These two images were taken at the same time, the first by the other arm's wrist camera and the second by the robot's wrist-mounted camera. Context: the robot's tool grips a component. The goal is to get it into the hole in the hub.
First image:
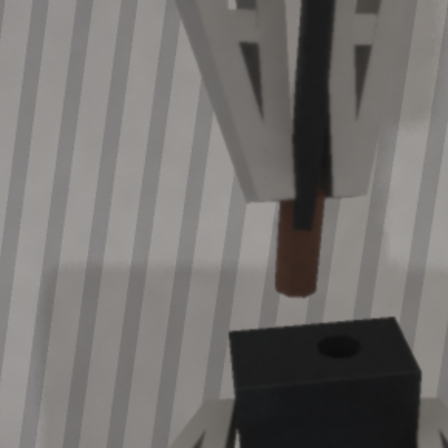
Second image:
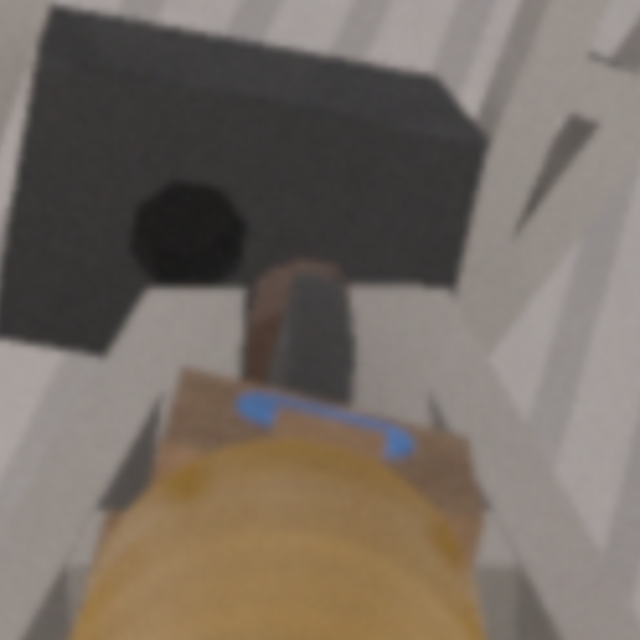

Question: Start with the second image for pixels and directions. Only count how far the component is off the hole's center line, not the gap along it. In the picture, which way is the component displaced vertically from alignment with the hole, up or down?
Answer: Down

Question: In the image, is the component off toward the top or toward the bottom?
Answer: Bottom

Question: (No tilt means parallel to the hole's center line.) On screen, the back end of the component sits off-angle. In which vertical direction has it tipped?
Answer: Up

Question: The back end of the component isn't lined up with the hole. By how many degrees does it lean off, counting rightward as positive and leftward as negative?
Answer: -5°

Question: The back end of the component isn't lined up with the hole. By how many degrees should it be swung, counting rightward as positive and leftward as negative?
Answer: +5°

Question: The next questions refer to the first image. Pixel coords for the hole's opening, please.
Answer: (339, 346)

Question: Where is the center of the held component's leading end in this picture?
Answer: (295, 288)

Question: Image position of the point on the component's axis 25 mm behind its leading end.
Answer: (313, 52)

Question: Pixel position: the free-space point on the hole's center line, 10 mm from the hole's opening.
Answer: (339, 269)

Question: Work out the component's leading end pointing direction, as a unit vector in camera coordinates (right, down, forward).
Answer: [-0.09, 0.81, 0.58]

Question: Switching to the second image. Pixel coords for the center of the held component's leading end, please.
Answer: (303, 311)

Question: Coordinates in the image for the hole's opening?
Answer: (188, 238)

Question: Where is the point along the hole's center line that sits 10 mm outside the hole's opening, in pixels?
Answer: (197, 290)

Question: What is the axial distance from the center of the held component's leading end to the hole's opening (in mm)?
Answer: 7.8 mm

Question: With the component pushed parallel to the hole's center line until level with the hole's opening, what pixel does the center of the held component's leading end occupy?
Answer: (289, 269)

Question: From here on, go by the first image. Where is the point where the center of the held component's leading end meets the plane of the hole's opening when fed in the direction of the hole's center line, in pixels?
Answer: (297, 347)
